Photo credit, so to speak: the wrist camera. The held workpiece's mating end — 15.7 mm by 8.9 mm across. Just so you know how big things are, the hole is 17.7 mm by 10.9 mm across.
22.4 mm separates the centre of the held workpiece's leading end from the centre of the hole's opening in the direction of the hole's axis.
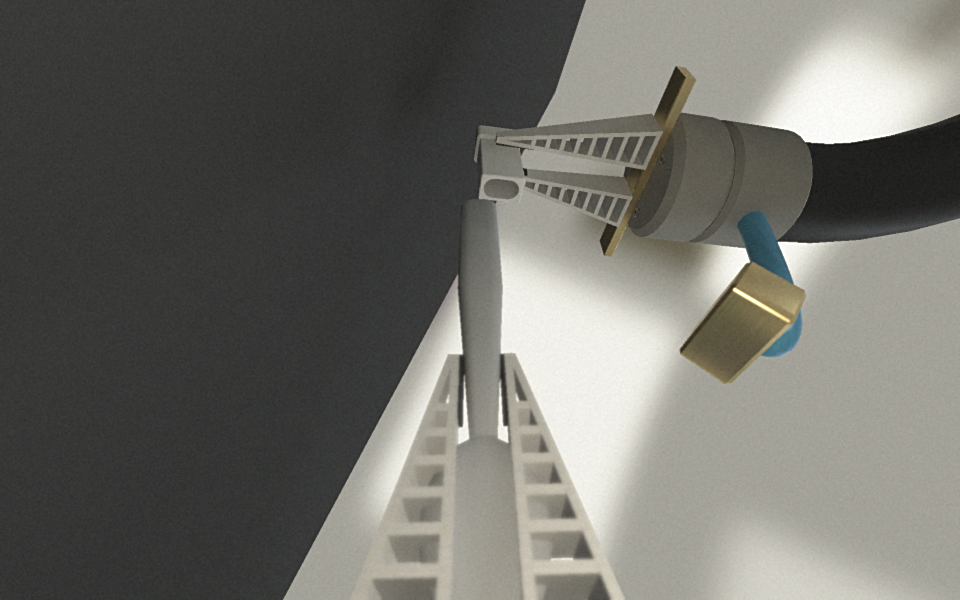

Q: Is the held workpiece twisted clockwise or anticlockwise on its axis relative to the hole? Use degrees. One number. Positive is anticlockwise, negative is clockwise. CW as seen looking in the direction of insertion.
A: 9
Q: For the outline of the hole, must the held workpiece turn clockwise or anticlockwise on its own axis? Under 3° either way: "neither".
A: Clockwise
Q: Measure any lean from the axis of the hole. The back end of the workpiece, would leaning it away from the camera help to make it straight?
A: Yes
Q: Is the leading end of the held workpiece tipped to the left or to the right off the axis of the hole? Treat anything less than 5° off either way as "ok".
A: ok
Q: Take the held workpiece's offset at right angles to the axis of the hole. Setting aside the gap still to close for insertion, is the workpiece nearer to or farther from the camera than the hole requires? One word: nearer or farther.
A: nearer
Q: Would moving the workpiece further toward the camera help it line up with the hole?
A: No
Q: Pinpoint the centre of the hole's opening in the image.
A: (501, 189)
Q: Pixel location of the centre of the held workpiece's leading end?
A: (478, 204)
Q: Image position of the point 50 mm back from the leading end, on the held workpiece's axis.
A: (480, 273)
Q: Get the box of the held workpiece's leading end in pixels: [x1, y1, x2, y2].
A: [468, 198, 489, 209]
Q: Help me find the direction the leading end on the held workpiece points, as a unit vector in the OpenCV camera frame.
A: [-0.02, -0.65, 0.76]
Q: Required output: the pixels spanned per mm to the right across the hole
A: 2.0
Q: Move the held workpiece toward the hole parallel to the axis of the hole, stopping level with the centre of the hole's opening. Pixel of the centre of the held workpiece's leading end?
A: (477, 177)
